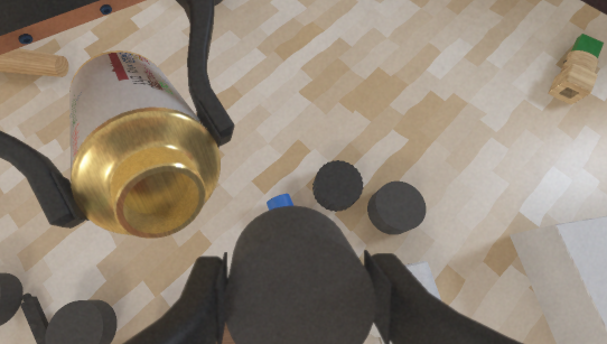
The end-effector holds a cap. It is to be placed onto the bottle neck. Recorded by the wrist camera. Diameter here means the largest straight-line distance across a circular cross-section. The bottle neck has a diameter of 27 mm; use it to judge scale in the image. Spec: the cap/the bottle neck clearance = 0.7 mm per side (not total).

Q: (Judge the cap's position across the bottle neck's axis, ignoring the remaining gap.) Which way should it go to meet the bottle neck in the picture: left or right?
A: Left

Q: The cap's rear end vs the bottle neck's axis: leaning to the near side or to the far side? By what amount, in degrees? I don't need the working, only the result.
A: Near side, 31.3°

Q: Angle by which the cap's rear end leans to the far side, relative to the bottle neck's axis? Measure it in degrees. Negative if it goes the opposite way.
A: -31.3

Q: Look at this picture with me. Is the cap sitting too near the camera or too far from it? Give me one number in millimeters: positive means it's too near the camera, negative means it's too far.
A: -16.7 mm

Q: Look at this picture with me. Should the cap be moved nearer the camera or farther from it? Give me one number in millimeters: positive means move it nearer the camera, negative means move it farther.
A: +16.7 mm

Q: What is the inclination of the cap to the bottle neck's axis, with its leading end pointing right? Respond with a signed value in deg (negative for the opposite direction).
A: 15.5

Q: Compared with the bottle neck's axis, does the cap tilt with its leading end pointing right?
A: Yes
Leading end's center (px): (291, 263)
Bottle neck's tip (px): (163, 203)
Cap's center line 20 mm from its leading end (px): (299, 305)
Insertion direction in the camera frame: [-0.45, -0.44, 0.78]
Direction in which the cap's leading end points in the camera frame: [0.00, -0.11, 0.99]
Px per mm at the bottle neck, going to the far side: 2.7
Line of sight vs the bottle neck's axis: 38.1°
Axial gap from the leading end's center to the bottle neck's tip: 0.0299 m
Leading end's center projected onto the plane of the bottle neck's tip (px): (246, 200)
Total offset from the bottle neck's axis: 0.0286 m
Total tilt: 34.6°
